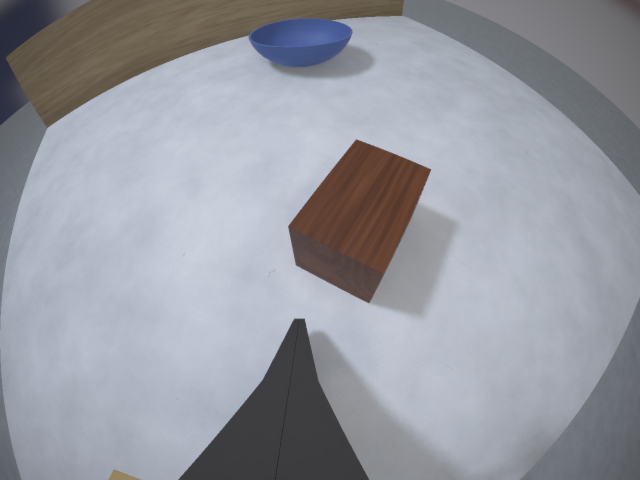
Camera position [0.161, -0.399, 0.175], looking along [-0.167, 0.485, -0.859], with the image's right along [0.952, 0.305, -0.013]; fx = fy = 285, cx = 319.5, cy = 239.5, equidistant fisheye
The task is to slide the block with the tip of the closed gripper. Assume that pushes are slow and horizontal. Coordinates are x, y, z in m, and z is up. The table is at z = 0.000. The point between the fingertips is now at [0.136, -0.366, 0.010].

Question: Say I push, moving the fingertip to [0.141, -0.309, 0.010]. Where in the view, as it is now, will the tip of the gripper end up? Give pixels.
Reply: [334, 249]

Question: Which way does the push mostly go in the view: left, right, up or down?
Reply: up

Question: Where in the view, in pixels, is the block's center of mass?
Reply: [363, 217]

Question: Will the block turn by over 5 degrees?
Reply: Yes

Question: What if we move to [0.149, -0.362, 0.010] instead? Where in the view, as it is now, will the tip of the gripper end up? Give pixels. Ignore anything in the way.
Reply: [323, 328]

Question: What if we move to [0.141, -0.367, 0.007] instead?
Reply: [307, 333]

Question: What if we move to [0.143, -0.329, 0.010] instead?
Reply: [330, 276]
